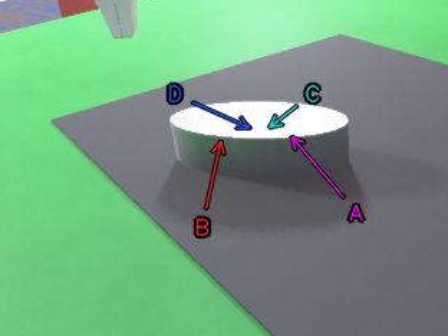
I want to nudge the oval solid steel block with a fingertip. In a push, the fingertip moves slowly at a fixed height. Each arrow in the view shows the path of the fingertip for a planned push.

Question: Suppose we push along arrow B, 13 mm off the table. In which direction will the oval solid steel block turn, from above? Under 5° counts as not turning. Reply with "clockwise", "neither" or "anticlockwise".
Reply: clockwise
